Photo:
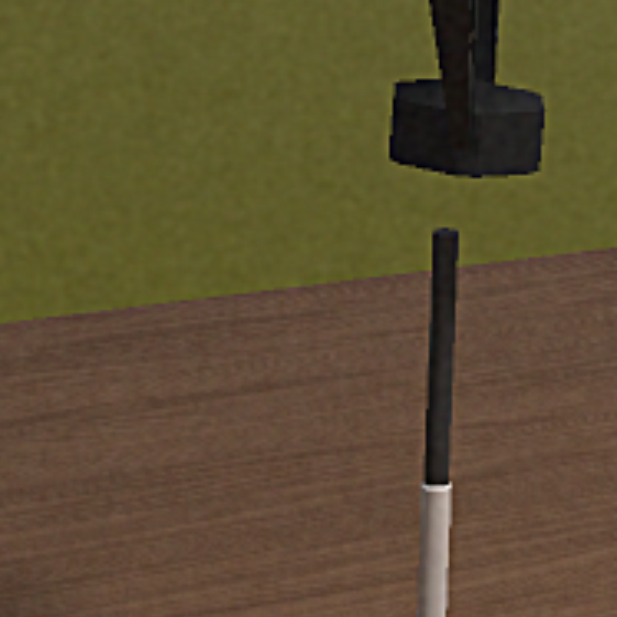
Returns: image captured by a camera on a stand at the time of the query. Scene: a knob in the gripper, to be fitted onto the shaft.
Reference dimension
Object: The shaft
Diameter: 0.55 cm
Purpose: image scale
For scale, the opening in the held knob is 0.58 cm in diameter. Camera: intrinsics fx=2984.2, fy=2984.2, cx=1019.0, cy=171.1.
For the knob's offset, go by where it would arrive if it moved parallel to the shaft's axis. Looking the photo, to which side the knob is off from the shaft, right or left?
Right
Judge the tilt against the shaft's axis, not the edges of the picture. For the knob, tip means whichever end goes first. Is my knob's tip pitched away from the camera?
No.
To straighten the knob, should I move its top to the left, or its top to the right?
Top to the left
